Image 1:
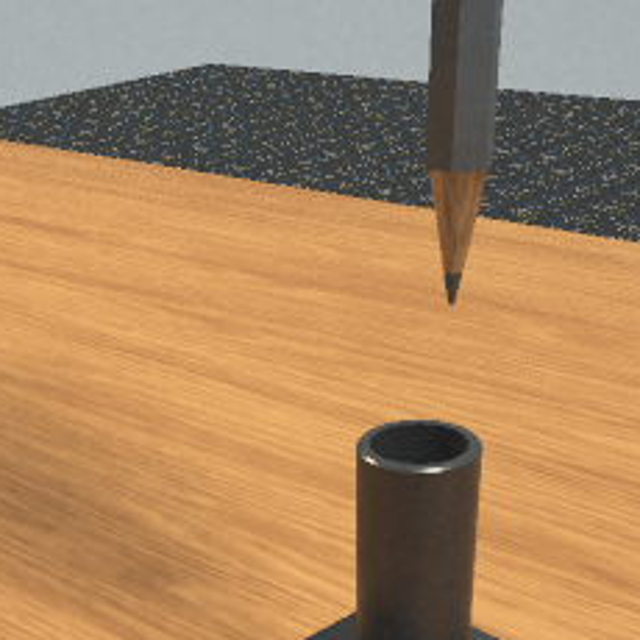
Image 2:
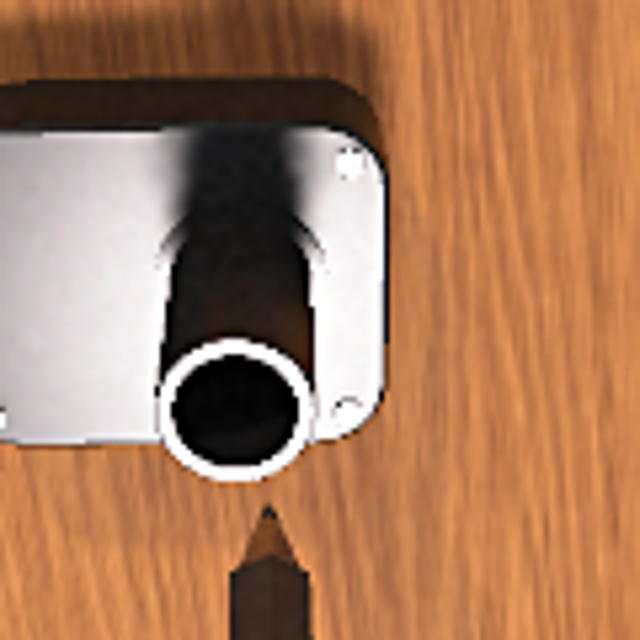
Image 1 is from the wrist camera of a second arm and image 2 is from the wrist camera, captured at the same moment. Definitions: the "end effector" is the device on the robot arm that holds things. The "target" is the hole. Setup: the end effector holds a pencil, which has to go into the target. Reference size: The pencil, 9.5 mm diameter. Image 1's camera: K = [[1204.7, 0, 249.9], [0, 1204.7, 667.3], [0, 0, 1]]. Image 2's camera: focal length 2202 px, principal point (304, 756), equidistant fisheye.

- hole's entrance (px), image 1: (419, 443)
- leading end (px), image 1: (451, 303)
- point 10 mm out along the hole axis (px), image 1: (421, 381)
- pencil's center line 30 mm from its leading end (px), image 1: (463, 76)
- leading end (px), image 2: (268, 507)
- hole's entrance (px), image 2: (235, 412)
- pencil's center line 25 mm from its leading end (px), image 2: (270, 622)
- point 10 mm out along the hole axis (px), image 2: (233, 449)
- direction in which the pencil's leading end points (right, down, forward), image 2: [-0.02, -0.57, 0.82]
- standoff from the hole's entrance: 21.1 mm
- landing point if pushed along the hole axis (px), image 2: (268, 425)
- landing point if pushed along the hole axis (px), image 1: (445, 438)
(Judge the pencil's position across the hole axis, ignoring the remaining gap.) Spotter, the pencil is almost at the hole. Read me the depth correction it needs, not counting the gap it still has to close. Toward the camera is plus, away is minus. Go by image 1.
+1.8 mm
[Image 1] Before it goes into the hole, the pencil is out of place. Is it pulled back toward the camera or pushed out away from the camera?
Pushed out
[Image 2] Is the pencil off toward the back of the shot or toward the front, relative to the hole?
Toward the back
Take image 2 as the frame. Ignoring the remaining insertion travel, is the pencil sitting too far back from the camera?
Yes.
